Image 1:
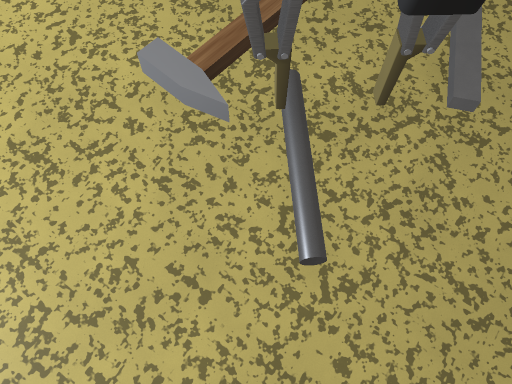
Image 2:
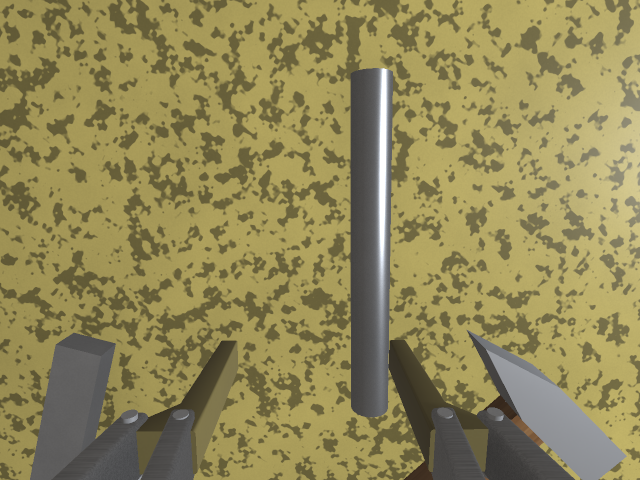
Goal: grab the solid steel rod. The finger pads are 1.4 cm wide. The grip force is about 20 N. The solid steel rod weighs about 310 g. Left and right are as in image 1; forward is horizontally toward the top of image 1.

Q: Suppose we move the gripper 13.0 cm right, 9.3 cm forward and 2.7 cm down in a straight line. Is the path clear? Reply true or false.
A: false
